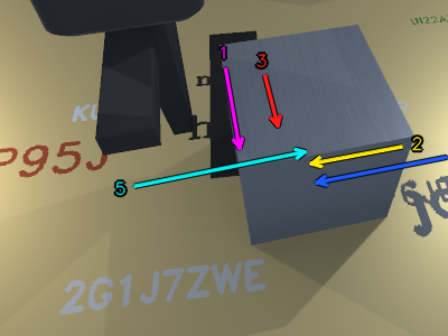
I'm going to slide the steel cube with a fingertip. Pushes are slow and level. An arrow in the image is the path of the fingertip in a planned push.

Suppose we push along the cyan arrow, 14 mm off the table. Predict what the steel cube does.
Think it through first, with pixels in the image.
The push goes from (135, 186) to (305, 151).
In the image, it goes mostly right.
The center of mass is at (305, 133). Projected to the push's height, it's at (304, 153).
The push's line passes through the center of mass.
Pushing right, through the center of mass, slides it with almost no turn.
Answer: It slides along with almost no turn.
